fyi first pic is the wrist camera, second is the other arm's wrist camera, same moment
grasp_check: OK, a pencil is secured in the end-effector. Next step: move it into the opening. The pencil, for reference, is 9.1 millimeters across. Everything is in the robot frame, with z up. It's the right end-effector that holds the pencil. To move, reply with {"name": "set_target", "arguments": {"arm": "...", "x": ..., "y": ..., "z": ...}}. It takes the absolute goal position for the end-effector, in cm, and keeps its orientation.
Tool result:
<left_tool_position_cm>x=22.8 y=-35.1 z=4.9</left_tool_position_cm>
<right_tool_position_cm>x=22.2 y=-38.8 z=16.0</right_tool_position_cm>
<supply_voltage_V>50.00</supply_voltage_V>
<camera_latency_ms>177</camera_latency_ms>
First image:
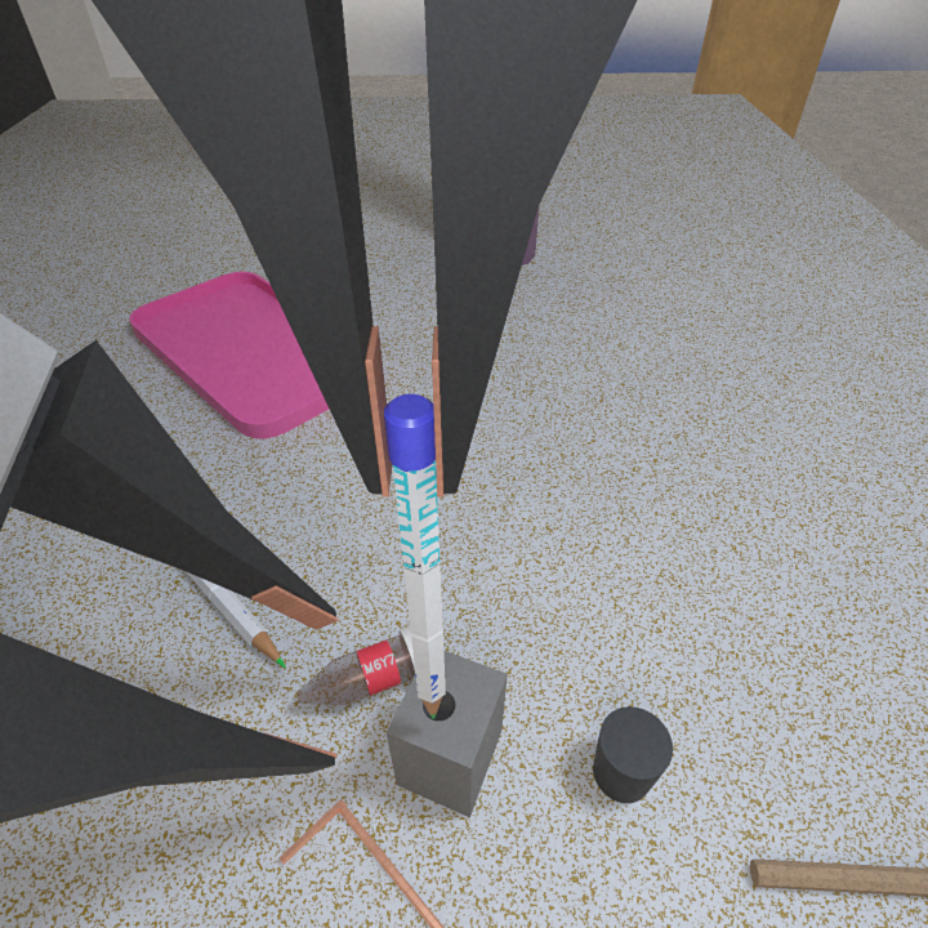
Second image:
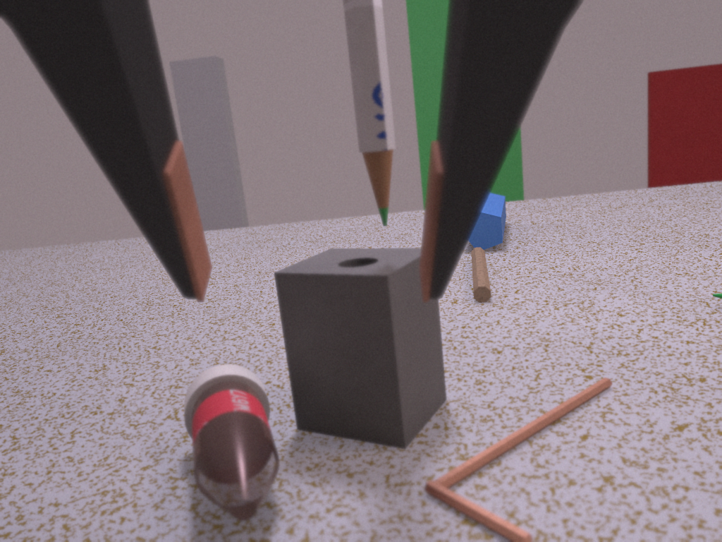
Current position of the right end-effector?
x=22.2 y=-38.8 z=16.0
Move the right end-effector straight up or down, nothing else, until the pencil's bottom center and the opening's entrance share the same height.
{"name": "set_target", "arguments": {"arm": "right", "x": 22.2, "y": -38.8, "z": 15.1}}
